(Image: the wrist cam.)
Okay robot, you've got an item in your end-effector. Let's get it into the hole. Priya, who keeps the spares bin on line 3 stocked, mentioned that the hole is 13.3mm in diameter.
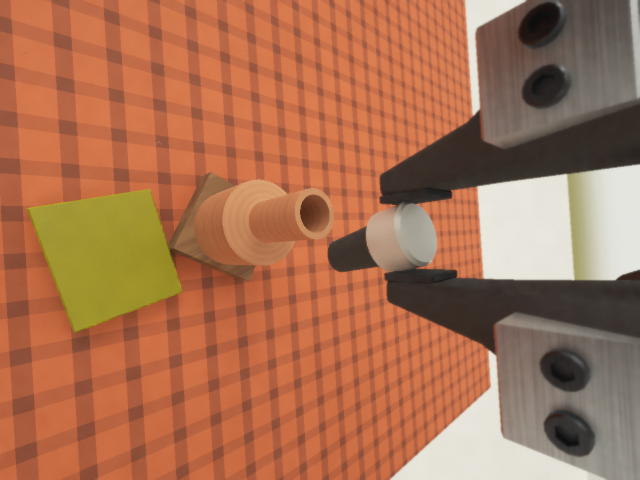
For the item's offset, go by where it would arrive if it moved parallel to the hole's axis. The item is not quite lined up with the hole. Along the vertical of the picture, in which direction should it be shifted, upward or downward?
Upward
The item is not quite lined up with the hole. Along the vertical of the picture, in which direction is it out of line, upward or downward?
Downward
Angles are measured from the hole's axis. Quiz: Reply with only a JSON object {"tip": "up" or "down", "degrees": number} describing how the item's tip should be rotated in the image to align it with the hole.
{"tip": "up", "degrees": 11}
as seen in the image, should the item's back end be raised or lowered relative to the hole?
it should be lowered.
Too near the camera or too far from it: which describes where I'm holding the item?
Too far from it.
